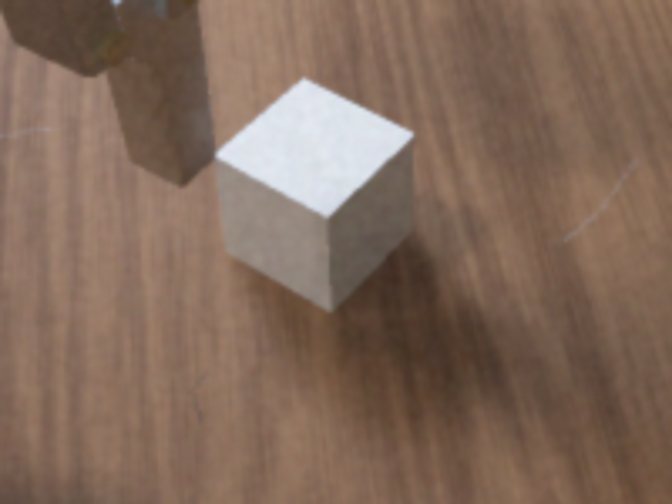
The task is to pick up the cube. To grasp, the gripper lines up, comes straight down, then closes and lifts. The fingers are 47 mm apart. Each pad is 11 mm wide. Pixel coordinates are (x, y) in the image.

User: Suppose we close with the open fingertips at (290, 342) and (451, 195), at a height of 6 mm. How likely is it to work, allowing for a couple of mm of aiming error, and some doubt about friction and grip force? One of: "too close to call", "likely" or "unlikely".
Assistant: too close to call
